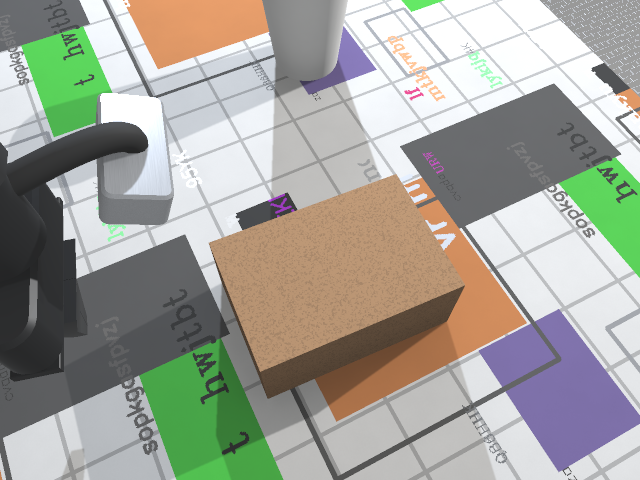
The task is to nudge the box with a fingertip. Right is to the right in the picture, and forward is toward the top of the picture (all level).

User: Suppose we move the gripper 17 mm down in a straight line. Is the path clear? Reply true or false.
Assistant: true
